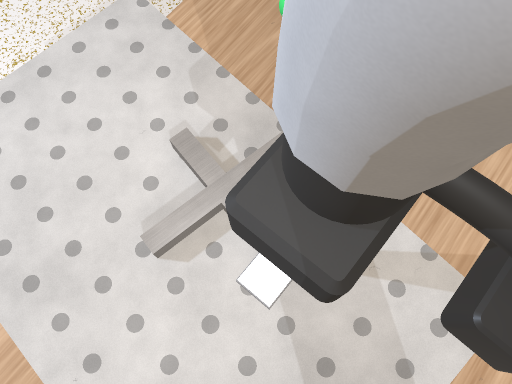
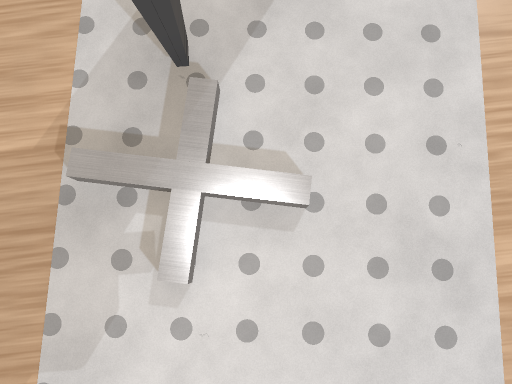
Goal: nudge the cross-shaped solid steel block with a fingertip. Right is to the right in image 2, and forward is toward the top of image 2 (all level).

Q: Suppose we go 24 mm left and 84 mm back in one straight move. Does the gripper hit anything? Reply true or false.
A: true
